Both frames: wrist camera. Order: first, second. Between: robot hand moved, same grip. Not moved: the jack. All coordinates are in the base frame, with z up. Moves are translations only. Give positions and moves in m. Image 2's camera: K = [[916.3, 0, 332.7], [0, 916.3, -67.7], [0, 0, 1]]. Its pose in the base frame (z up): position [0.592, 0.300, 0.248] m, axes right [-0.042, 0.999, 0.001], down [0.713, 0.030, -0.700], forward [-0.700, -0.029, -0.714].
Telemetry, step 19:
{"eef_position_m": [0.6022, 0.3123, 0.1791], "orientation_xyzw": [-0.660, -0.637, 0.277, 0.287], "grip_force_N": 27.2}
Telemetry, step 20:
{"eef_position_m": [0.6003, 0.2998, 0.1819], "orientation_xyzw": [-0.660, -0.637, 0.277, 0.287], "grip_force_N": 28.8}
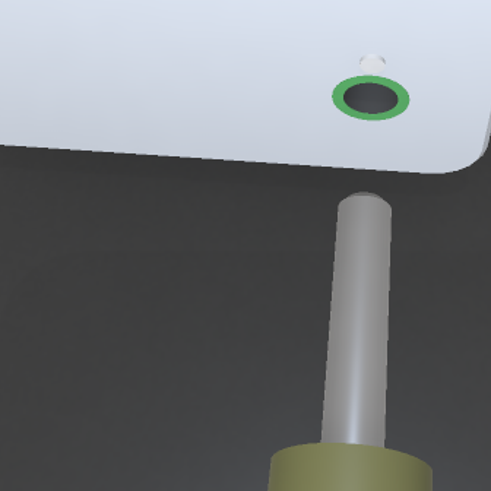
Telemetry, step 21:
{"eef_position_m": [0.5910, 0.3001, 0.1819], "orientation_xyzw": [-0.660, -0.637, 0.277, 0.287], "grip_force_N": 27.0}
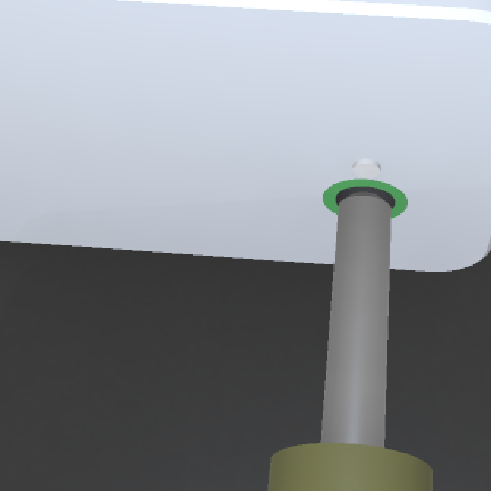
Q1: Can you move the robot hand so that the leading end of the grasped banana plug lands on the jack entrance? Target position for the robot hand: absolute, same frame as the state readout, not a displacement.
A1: [0.5908, 0.3001, 0.1817]

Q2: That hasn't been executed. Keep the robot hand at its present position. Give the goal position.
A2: [0.5910, 0.3001, 0.1819]
